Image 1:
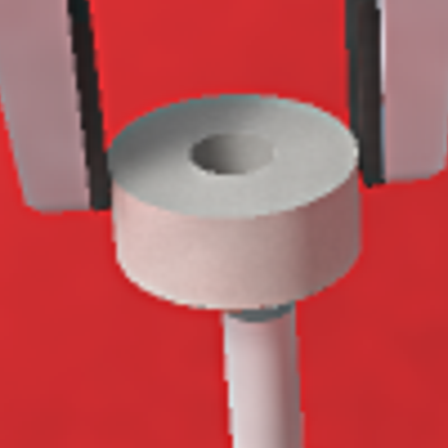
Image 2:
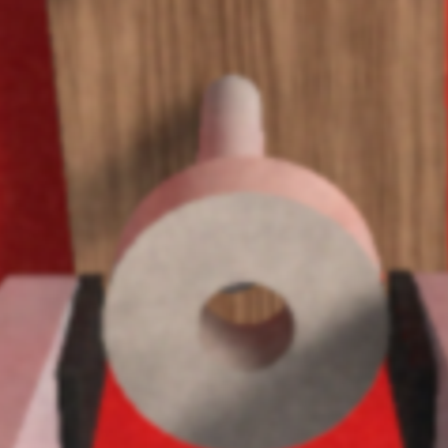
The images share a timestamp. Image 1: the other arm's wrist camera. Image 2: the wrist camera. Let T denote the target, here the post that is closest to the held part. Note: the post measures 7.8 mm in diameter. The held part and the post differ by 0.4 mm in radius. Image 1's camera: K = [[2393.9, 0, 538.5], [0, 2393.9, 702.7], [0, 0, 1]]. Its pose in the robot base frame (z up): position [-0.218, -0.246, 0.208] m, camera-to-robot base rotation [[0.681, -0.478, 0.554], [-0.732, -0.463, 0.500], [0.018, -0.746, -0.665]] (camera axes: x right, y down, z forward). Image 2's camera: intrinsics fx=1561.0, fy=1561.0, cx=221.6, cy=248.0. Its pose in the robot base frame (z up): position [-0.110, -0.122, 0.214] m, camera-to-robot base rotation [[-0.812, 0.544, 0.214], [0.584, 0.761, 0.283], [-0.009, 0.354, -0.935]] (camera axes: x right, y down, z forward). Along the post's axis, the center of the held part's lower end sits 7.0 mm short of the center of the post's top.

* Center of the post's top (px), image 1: (257, 302)
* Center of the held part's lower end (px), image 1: (239, 246)
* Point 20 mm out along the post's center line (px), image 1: (245, 131)
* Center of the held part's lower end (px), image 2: (245, 282)
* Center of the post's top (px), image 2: (229, 256)
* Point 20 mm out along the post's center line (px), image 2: (229, 339)
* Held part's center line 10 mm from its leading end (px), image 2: (246, 324)
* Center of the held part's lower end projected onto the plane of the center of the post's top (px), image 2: (245, 255)
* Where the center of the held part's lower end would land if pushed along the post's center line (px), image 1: (243, 304)

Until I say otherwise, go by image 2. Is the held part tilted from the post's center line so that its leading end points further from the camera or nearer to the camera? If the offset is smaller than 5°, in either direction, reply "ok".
ok

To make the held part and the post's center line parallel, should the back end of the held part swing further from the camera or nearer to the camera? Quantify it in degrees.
0°

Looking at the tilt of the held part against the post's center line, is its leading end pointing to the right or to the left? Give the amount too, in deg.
0°

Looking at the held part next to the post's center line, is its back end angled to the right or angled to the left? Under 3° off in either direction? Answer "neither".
neither

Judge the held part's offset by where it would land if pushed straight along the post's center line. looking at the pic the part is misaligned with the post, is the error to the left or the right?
to the right
